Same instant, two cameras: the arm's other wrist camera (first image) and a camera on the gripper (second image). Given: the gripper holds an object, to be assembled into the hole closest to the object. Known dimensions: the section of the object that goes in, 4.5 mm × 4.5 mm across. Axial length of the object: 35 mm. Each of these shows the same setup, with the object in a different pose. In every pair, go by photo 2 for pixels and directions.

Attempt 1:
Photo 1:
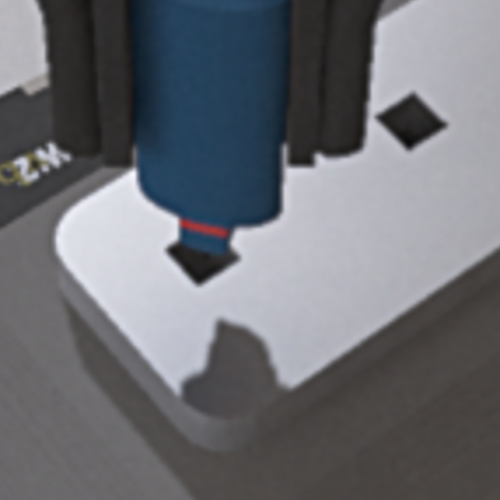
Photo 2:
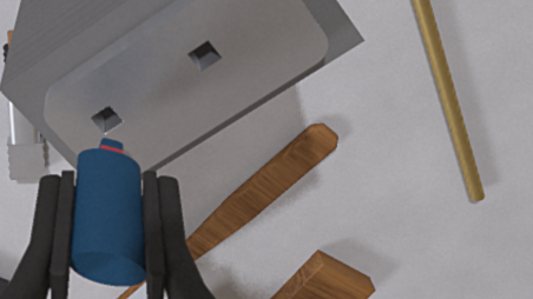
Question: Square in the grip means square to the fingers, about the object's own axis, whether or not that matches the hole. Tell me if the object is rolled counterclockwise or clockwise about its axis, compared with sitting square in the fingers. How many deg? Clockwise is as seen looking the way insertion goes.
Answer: clockwise, 16°
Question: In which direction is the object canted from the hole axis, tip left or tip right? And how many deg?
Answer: right, 1°
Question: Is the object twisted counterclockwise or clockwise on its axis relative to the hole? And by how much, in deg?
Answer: counterclockwise, 36°
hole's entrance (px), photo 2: (106, 119)

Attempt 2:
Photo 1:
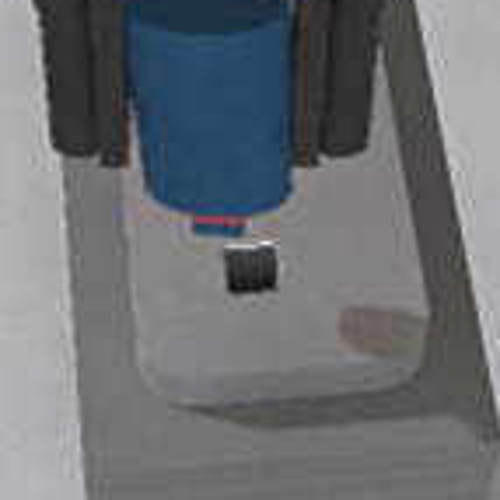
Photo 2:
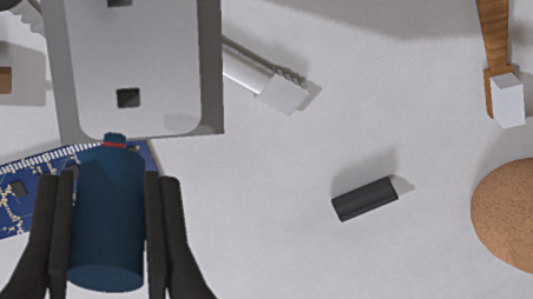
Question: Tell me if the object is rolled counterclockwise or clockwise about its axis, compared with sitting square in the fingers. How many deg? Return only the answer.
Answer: clockwise, 5°
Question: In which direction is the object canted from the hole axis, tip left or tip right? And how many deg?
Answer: right, 3°
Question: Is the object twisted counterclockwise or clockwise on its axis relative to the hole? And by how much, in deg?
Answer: clockwise, 11°
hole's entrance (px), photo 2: (128, 98)
